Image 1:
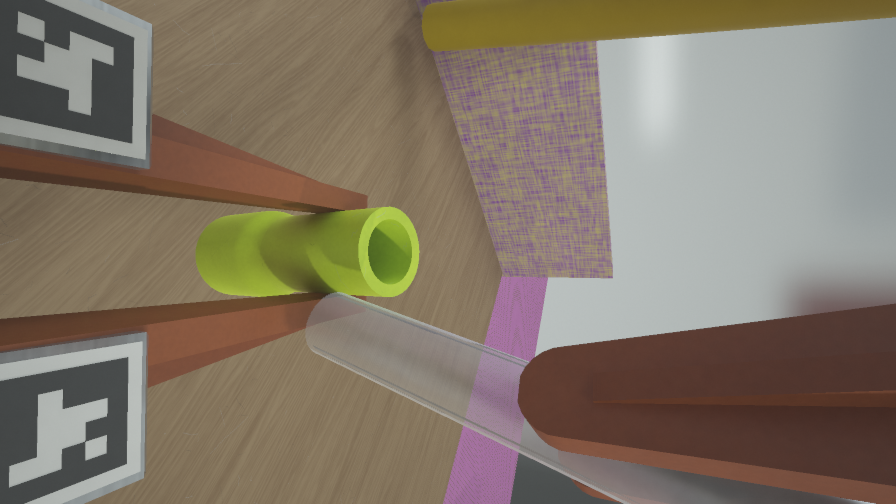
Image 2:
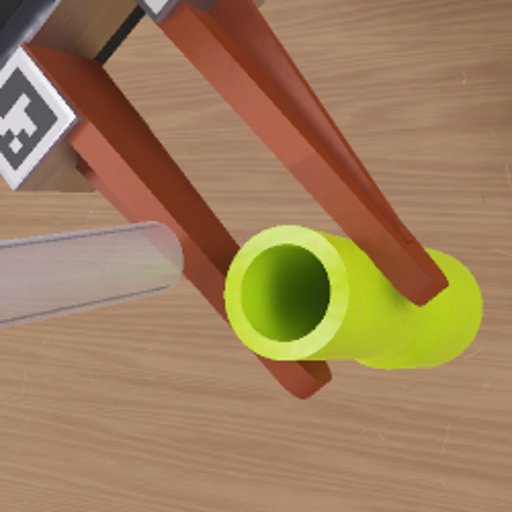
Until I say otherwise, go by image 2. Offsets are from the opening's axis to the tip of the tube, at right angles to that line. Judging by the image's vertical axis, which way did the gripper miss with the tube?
Up
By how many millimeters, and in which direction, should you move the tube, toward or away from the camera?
20.5 mm toward the camera
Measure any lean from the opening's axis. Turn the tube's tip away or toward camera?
away
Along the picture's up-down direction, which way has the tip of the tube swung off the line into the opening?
Upward
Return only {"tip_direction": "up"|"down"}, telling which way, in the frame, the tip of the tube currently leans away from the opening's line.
{"tip_direction": "up"}
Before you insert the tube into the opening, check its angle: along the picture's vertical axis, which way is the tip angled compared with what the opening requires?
Up
